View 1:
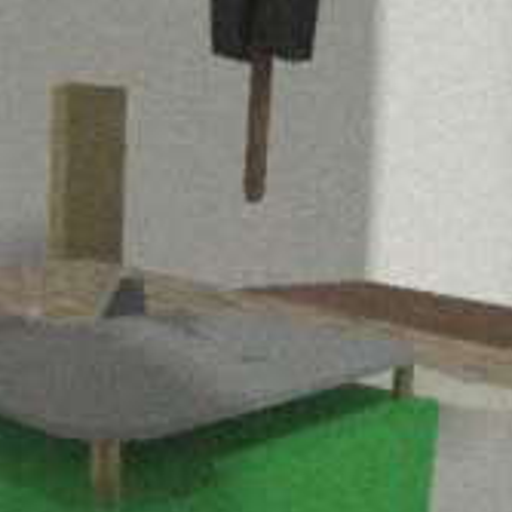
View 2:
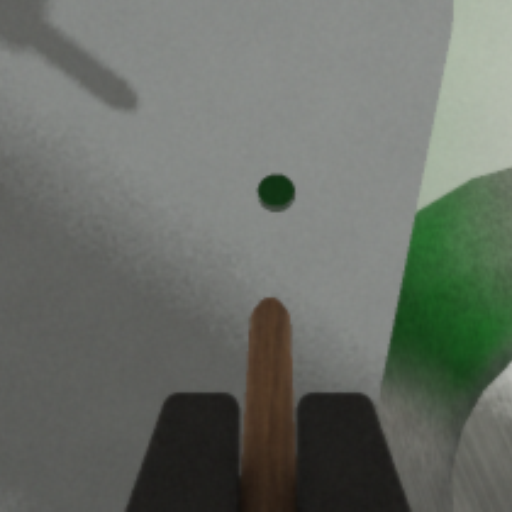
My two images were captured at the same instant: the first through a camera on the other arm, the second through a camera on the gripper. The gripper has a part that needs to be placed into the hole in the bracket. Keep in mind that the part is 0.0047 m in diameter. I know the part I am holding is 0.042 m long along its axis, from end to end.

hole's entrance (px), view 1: (252, 359)
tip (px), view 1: (253, 202)
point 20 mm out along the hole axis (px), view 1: (255, 269)
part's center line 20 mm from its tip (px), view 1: (259, 110)
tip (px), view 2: (270, 310)
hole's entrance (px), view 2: (276, 193)
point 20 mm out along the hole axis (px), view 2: (277, 252)
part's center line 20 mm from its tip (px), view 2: (269, 405)
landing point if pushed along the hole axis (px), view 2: (269, 193)
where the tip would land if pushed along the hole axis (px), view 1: (248, 359)

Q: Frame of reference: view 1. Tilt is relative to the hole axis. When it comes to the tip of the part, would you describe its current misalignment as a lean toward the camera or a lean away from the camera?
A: Toward

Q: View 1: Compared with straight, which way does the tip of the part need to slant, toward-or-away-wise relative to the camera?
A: Away from the camera

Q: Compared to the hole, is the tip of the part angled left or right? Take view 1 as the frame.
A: Left.

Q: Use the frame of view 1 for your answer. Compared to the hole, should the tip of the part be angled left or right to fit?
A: Right.

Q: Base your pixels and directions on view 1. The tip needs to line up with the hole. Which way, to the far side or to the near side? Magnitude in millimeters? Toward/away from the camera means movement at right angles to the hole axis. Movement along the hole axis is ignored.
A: 0.4 mm to the near side
